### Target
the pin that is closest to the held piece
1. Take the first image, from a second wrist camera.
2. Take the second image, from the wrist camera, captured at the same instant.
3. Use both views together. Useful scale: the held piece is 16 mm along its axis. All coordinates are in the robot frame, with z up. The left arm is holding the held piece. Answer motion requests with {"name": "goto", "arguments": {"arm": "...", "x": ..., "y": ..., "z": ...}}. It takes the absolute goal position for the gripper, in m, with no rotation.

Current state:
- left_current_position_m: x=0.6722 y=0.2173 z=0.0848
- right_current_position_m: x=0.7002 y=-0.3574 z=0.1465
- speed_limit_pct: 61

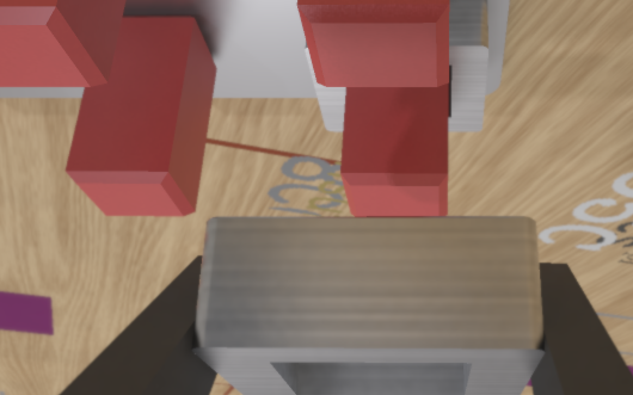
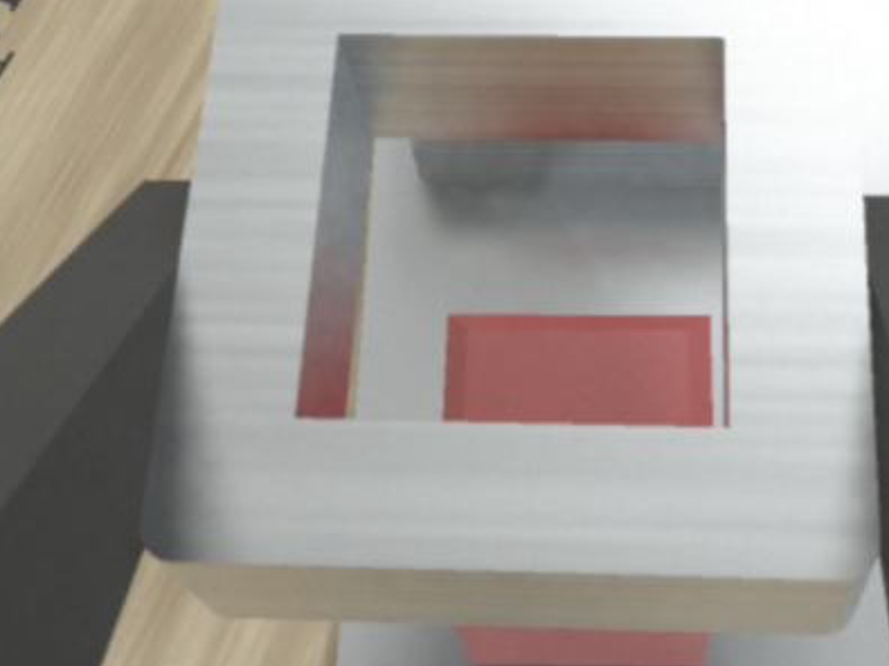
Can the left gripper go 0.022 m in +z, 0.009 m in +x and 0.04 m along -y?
{"name": "goto", "arguments": {"arm": "left", "x": 0.6812, "y": 0.1773, "z": 0.1068}}

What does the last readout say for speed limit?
61%
